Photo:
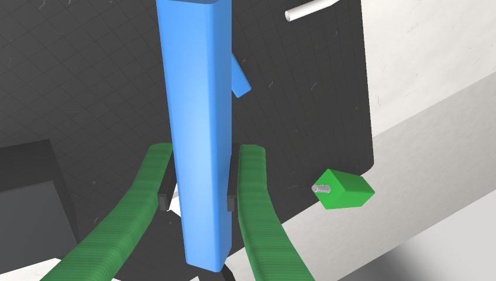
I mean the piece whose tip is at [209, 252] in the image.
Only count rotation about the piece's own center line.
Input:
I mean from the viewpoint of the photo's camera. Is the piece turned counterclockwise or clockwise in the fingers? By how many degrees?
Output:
Clockwise, 17°
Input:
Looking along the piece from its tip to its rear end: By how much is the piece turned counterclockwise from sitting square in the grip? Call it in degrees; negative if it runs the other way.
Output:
17
